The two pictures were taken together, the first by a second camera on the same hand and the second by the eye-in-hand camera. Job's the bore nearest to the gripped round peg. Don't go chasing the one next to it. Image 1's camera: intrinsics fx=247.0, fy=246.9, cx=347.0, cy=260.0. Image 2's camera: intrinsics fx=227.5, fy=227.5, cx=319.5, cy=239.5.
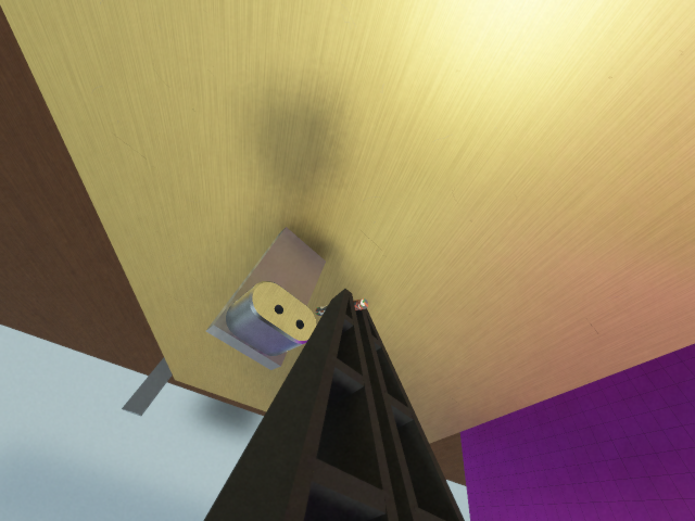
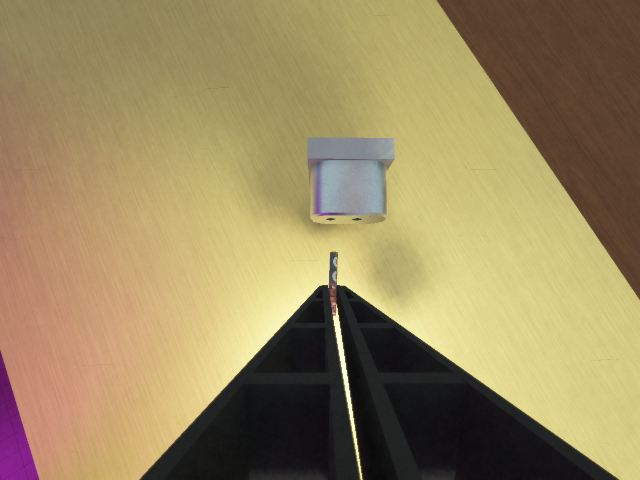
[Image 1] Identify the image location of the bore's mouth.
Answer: [299, 324]

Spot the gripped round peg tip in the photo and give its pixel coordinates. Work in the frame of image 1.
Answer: [318, 311]

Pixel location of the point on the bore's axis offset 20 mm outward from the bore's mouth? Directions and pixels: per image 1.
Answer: [321, 313]

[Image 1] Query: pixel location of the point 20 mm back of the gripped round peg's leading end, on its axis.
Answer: [342, 307]

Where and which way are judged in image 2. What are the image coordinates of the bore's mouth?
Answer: [330, 219]

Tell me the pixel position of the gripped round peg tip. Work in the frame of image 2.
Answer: [333, 252]

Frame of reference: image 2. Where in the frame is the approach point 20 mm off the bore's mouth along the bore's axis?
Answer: [330, 253]

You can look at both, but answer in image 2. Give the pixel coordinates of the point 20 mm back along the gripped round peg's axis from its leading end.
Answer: [332, 287]

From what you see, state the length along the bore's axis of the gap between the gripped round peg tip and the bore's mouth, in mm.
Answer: 19.8

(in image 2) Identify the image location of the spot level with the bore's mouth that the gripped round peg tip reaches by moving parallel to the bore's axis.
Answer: [333, 219]

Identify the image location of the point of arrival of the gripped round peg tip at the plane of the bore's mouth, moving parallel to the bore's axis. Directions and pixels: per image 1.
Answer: [297, 322]

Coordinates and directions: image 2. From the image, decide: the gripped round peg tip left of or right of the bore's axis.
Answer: Right

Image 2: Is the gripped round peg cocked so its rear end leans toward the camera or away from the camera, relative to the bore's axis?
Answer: Toward

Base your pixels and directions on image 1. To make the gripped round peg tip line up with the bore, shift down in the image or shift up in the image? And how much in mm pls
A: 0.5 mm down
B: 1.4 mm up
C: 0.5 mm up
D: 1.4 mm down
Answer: D

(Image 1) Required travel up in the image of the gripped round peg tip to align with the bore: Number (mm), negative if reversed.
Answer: -1.4
